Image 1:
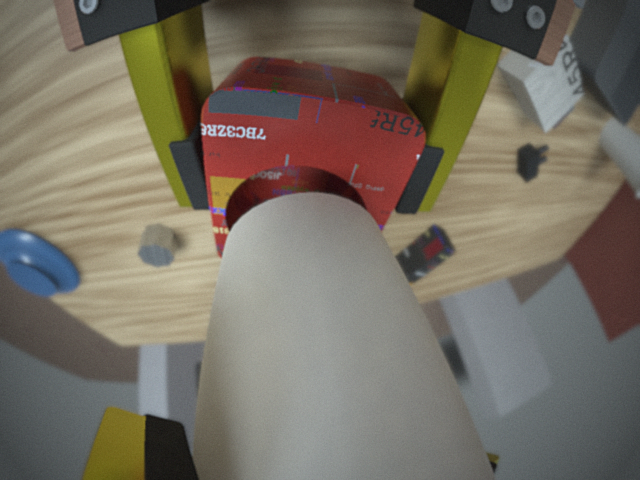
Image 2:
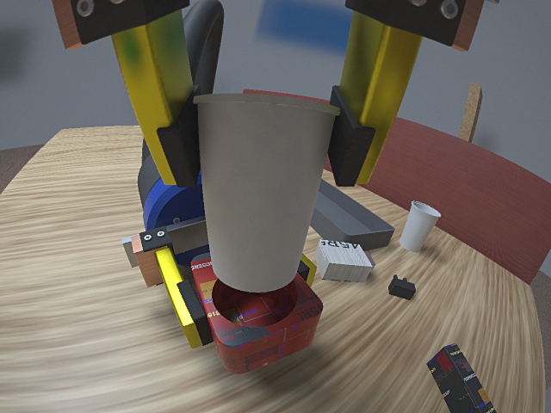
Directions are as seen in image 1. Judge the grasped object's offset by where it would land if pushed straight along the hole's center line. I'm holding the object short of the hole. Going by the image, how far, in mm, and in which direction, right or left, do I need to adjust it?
2.1 mm, left

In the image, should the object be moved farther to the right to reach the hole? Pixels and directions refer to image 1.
No

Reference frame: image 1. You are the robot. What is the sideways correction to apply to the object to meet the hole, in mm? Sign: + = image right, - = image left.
-2.1 mm

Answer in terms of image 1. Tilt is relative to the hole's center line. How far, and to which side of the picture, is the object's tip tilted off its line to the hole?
6° to the left

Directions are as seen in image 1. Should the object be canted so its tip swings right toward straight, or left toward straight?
Right

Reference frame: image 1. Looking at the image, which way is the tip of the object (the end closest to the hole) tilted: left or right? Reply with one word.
left

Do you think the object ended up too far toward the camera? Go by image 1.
Yes

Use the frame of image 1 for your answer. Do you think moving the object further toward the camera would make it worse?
Yes

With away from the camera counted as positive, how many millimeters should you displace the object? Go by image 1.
3.3 mm

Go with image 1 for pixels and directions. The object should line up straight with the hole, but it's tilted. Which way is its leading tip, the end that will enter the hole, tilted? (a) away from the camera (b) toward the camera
a
